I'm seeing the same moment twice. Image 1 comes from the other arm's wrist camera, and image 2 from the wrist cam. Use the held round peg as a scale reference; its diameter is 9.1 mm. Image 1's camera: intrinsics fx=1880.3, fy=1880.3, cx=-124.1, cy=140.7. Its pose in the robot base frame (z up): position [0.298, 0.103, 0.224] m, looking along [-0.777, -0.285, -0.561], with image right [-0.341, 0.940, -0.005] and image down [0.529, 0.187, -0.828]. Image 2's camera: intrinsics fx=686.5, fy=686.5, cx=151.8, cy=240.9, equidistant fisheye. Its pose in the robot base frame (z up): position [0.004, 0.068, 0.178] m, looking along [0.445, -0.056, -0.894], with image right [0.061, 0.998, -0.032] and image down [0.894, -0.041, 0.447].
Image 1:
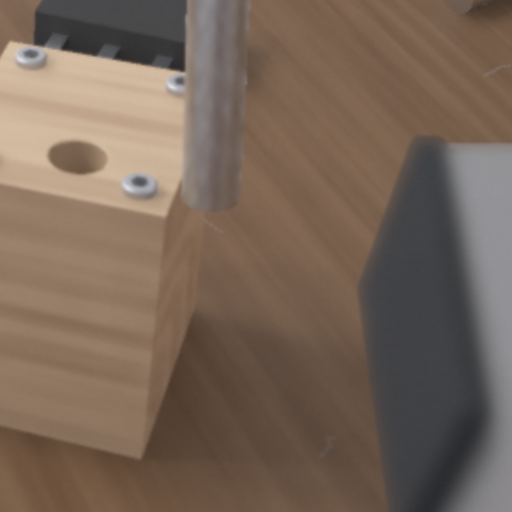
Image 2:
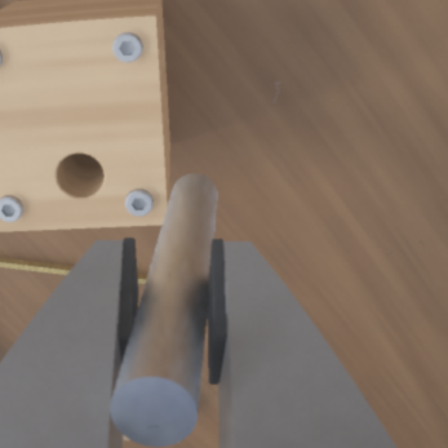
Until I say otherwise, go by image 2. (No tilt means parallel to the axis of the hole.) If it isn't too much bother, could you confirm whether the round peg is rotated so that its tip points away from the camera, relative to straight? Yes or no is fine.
Yes

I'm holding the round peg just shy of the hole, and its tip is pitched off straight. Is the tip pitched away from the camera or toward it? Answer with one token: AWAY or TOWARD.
AWAY

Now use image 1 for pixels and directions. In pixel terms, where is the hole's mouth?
(78, 156)

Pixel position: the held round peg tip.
(210, 197)

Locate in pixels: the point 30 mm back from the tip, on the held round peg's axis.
(217, 22)

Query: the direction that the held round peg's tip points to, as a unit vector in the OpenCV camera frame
[0.05, 0.88, 0.47]

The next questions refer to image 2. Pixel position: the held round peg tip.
(194, 195)

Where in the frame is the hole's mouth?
(80, 176)

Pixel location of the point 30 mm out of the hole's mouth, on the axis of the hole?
(56, 244)

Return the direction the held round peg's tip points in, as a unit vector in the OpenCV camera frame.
[0.11, -0.37, 0.92]

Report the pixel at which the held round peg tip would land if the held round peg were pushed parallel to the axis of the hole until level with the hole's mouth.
(194, 193)

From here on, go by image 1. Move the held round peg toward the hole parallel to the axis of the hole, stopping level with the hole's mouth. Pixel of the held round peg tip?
(210, 200)

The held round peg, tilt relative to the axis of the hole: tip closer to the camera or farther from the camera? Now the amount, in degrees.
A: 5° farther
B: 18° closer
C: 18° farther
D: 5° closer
D

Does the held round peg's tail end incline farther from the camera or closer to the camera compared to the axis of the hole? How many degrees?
Farther, 5°
